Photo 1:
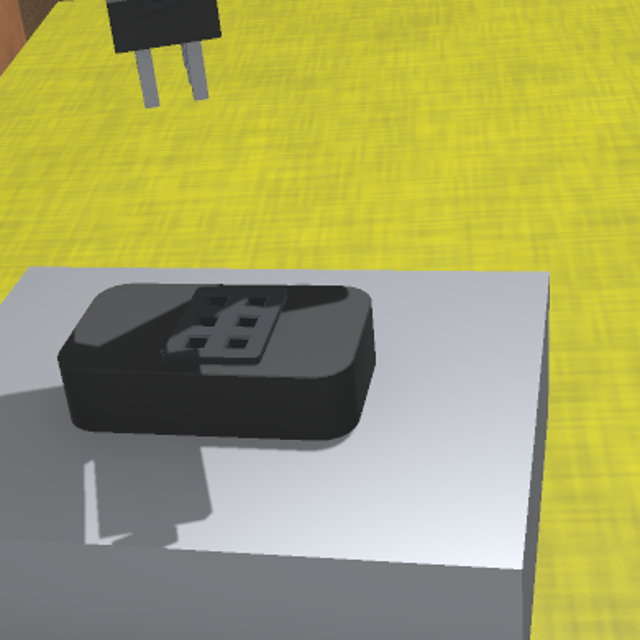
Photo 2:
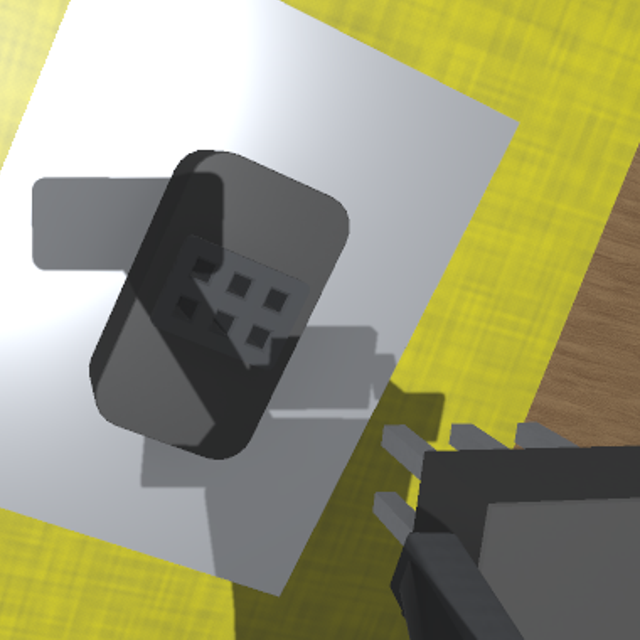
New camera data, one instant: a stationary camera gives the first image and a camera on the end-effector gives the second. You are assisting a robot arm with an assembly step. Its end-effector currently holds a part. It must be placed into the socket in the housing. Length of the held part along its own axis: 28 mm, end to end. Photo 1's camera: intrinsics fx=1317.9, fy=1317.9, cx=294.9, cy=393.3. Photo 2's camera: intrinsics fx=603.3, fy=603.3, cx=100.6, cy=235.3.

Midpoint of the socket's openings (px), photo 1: (226, 320)
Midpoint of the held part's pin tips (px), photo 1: (172, 84)
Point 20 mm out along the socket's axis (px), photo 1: (217, 259)
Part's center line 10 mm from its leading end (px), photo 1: (166, 45)
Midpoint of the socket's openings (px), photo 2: (231, 305)
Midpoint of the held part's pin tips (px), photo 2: (455, 466)
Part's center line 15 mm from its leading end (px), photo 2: (527, 524)
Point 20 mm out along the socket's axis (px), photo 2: (256, 326)
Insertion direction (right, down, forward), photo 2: [-0.11, -0.17, 0.98]
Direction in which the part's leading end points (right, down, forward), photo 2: [-0.12, -0.17, 0.98]
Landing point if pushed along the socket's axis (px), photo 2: (275, 324)
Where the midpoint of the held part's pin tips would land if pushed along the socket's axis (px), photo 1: (212, 347)

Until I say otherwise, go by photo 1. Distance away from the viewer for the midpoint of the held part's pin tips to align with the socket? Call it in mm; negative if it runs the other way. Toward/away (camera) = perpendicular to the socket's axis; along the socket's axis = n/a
14.0

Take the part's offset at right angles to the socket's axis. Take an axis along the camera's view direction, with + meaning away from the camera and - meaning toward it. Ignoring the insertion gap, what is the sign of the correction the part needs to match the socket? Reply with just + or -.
+

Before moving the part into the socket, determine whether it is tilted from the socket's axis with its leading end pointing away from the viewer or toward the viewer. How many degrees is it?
1° away

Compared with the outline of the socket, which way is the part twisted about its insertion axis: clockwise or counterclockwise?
It's twisted counterclockwise.
